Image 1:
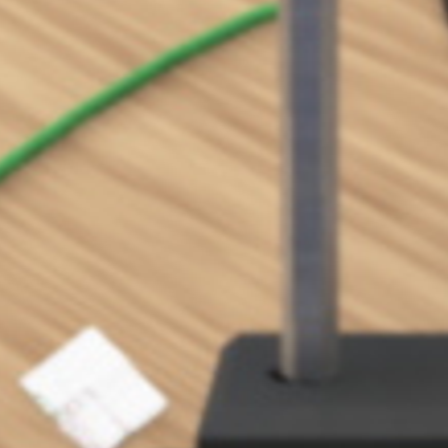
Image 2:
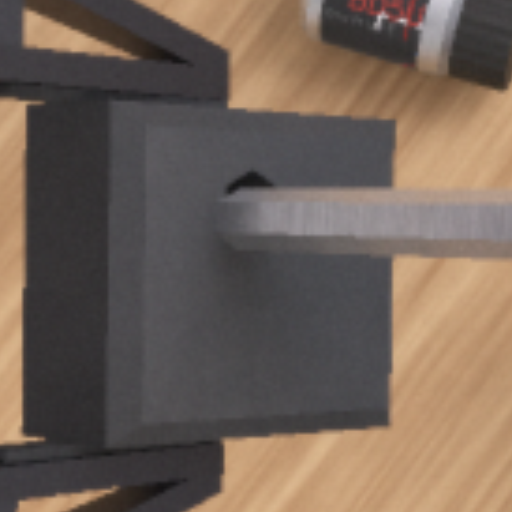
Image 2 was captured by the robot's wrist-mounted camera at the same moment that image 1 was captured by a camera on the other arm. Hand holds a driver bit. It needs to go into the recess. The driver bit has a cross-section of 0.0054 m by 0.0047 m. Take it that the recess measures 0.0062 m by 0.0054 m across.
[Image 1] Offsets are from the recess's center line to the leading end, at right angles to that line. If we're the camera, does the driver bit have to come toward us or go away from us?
away from us
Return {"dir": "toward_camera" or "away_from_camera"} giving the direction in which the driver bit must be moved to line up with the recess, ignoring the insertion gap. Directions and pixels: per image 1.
{"dir": "away_from_camera"}
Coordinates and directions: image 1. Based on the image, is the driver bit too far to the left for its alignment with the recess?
No
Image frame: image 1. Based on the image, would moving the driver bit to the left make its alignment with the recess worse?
No
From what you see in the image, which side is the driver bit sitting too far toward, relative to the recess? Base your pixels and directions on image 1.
The right
